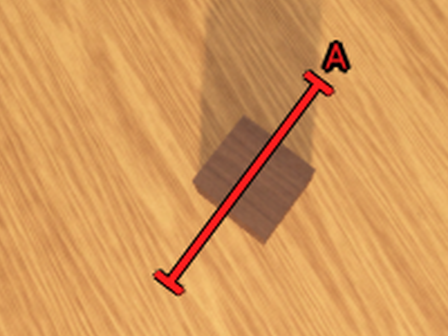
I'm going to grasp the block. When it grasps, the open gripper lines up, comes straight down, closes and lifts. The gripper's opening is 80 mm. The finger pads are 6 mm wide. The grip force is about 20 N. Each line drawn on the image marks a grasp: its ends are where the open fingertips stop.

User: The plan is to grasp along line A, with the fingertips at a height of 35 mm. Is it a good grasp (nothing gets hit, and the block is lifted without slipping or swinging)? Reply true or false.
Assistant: false
